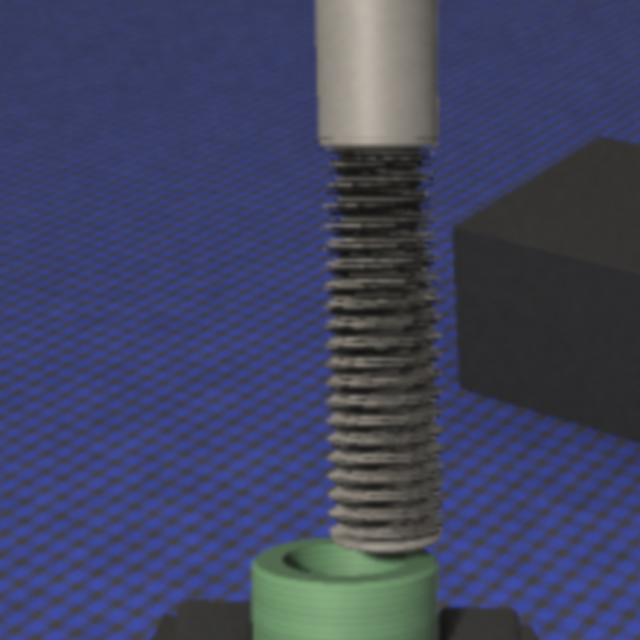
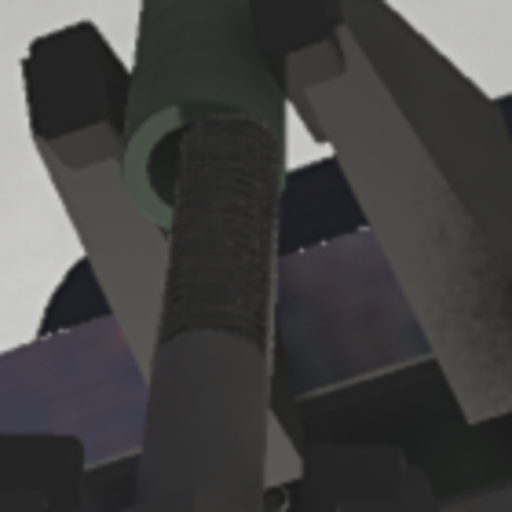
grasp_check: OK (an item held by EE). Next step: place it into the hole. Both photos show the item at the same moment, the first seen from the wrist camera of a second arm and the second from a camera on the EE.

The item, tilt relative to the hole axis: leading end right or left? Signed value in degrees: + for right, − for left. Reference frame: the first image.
+1
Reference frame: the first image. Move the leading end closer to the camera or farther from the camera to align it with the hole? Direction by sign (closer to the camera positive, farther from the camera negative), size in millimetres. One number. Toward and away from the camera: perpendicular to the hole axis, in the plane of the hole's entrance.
+1
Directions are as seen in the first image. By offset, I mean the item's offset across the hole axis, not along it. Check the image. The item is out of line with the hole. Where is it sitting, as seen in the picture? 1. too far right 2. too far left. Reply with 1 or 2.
1
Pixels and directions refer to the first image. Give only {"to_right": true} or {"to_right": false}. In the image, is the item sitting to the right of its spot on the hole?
{"to_right": true}
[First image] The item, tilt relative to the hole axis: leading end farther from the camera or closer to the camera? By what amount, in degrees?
1° closer
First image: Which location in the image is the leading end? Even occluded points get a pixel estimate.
[387, 539]
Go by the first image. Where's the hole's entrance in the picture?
[345, 558]
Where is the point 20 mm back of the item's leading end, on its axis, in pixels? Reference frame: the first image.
[382, 306]
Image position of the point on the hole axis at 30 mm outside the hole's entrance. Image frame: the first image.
[343, 199]
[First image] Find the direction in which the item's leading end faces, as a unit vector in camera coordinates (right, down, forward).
[0.00, 0.97, 0.25]
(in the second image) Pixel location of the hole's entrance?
[202, 170]
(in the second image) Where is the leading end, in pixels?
[231, 154]
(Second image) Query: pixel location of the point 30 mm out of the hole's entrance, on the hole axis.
[188, 367]
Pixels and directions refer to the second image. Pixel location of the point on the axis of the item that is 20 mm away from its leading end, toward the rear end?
[219, 280]
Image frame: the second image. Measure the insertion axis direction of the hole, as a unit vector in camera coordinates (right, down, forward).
[0.00, -0.63, 0.78]
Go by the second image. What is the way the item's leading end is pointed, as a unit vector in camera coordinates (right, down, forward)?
[0.03, -0.63, 0.78]
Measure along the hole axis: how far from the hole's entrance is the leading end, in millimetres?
1 mm
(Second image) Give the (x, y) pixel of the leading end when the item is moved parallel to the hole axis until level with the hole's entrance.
[231, 147]
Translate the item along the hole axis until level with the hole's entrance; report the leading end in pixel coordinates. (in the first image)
[387, 554]
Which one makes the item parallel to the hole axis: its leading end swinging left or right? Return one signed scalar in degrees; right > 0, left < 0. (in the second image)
-1
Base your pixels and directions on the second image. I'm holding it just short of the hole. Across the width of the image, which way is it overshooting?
To the right.
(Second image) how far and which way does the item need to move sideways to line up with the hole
3 mm left
